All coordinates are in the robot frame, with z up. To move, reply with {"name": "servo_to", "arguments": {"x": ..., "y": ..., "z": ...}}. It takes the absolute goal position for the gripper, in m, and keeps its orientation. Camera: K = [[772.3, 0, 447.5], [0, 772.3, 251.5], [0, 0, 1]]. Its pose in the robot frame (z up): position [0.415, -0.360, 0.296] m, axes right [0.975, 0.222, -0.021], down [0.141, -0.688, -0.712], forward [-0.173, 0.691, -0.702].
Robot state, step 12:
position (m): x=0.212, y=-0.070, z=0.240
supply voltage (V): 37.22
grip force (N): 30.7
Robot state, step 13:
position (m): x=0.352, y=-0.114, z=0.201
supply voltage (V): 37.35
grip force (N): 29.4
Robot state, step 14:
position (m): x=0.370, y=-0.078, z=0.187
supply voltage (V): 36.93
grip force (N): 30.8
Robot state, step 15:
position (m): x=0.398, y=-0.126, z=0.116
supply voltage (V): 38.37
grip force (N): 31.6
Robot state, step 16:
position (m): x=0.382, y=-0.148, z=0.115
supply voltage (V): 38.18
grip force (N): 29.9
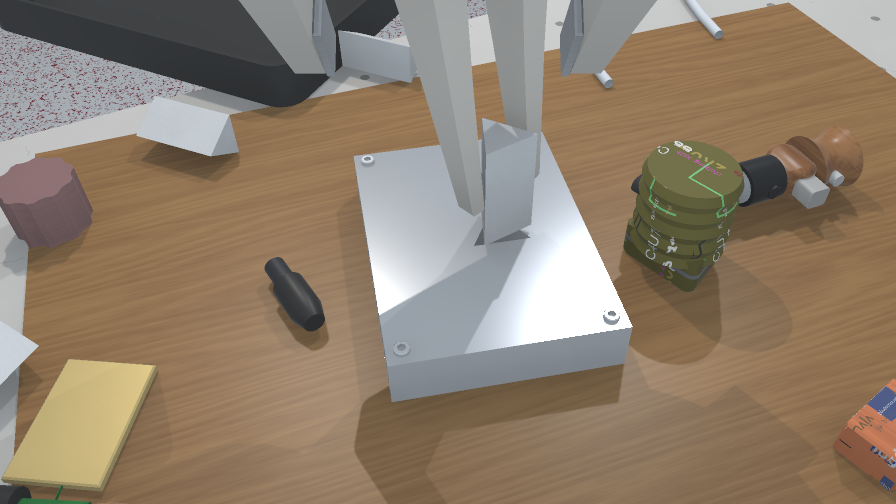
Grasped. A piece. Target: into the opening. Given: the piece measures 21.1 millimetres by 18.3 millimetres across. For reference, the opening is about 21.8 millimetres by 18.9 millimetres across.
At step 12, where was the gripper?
x=0.212, y=-0.070, z=0.240
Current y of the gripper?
-0.148
